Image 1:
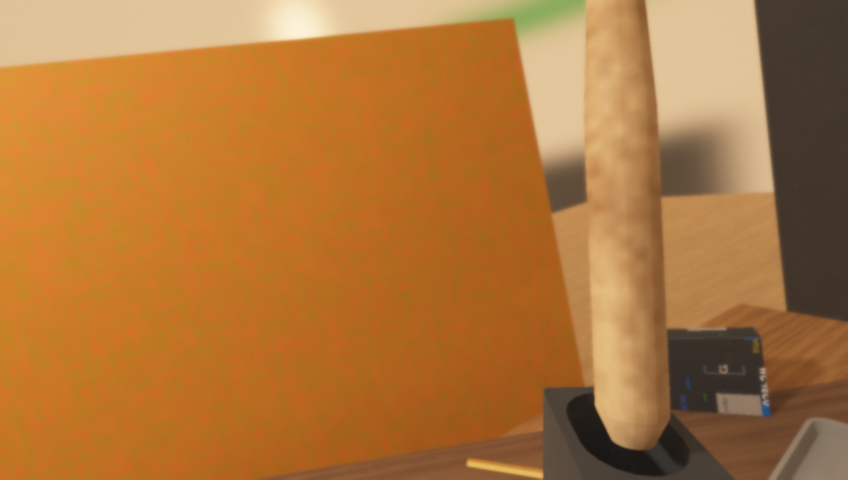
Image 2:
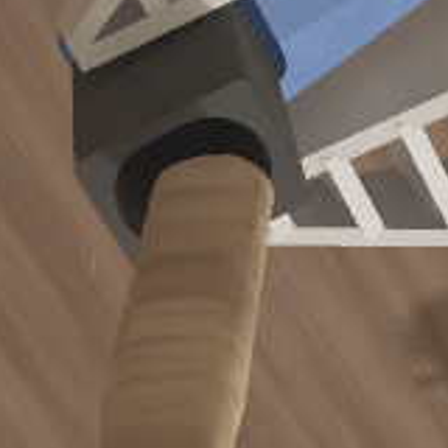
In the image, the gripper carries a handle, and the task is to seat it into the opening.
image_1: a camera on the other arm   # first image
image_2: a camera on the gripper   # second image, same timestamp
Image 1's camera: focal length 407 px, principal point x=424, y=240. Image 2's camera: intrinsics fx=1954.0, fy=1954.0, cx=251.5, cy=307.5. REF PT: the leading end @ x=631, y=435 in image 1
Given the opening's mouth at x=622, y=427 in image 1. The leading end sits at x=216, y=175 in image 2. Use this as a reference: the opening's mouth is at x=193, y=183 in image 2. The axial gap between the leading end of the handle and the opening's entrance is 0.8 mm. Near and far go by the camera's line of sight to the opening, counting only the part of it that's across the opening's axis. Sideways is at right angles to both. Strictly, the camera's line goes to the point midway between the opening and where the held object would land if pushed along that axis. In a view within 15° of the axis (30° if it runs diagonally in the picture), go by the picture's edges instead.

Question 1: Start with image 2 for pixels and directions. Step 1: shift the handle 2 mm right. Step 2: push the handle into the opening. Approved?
Not yet. That move goes the wrong way. Swing the handle's tail end 10.1° right and 3.3° towards the camera, pivoting on its leading end. Twist it 20.4° counterclockwise, as seen from its tail end. Shift the handle 2 mm left. Then guide it straight in.
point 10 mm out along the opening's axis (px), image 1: x=625, y=355
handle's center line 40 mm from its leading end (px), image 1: x=618, y=111
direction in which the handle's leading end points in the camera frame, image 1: [0.03, 1.00, -0.01]
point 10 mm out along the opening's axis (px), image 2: x=199, y=225
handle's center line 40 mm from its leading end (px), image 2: x=173, y=401
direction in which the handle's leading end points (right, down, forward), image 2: [0.08, -0.54, 0.84]
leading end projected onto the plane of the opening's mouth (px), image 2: x=215, y=172
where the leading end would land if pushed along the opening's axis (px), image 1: x=631, y=441
